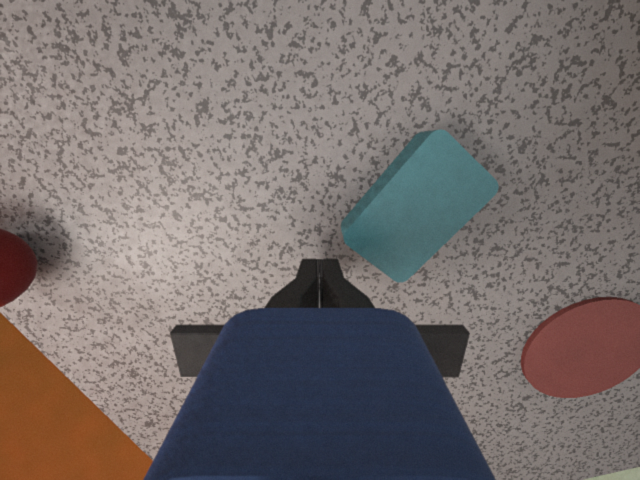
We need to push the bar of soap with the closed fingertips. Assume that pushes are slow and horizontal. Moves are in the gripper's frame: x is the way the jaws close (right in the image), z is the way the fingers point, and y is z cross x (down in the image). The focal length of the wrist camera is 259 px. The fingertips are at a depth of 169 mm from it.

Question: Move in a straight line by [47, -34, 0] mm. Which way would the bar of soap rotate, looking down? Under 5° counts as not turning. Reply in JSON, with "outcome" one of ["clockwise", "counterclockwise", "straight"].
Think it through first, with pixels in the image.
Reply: The push goes from [319, 273] to [397, 223].
In the image, it goes mostly right.
The center of mass is at [411, 209]. Projected to the push's height, it's at [415, 211].
The push's line passes through the center of mass.
Pushing right, through the center of mass, slides it with almost no turn.
Answer: {"outcome": "straight"}

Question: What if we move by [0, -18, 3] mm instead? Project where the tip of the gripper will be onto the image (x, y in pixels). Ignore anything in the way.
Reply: [319, 245]

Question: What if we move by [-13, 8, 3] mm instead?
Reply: [301, 281]

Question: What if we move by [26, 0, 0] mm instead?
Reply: [360, 273]

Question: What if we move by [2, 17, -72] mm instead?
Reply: [323, 391]

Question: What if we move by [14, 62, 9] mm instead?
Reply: [338, 340]
